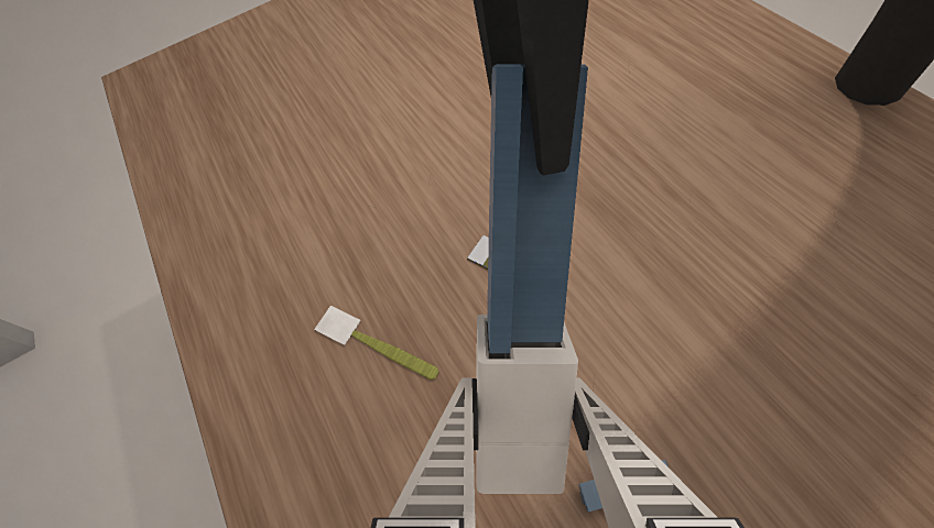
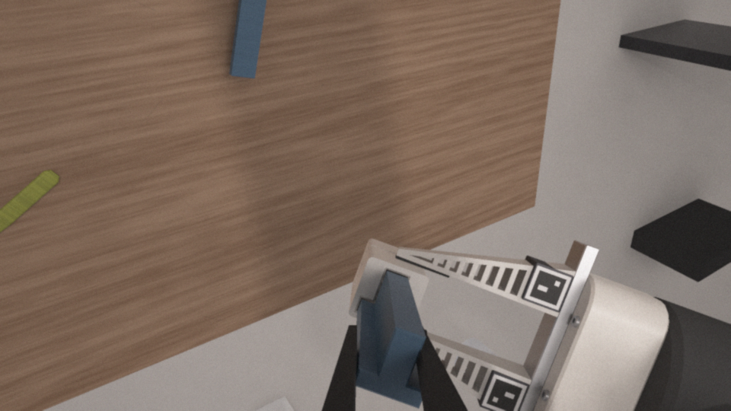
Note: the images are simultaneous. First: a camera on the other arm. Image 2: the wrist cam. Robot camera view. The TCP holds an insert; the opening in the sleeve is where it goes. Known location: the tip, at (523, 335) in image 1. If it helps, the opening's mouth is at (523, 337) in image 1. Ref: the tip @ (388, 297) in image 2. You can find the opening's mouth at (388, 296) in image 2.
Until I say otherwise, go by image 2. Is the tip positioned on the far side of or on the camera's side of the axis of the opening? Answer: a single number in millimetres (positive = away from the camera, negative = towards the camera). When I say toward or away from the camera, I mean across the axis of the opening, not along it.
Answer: 0.0
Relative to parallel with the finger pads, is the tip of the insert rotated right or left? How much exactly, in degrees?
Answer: 0°
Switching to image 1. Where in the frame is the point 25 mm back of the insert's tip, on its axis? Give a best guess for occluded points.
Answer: (528, 255)
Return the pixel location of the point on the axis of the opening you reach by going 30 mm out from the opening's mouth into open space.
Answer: (528, 240)
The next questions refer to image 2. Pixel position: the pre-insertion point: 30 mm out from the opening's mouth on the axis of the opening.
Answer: (391, 318)
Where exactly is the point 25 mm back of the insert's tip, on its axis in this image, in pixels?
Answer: (391, 315)
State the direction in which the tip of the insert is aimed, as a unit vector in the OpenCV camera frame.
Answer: [0.01, -0.10, 0.99]
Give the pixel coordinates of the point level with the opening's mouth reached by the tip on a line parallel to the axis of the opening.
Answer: (388, 296)
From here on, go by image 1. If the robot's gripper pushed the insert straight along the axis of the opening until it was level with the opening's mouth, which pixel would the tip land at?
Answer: (523, 337)
